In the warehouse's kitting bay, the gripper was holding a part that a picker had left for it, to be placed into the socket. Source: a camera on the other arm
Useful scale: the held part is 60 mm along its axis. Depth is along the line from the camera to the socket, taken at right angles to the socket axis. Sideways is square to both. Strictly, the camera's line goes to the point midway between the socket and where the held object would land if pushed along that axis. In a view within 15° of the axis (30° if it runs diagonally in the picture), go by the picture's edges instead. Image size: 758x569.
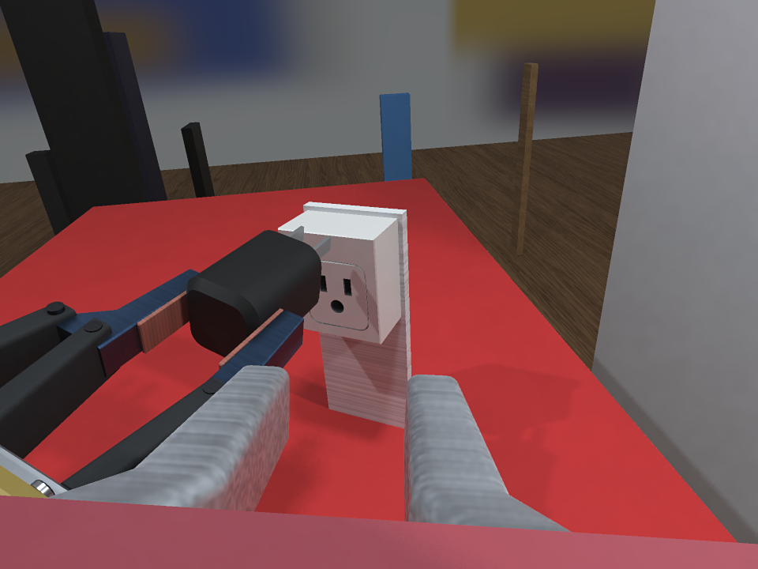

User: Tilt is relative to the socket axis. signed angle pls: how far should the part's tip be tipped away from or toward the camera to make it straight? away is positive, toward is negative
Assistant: +4°

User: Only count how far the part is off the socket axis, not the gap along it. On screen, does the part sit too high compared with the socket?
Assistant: Yes

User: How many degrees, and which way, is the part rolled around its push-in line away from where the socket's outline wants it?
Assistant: 14° clockwise.

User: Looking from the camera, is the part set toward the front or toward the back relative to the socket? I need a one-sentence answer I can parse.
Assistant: It is set toward the front.

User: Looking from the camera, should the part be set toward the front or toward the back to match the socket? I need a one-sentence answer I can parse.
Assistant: It should be set toward the back.

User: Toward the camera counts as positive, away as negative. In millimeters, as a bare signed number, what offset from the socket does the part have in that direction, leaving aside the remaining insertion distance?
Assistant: 18.2
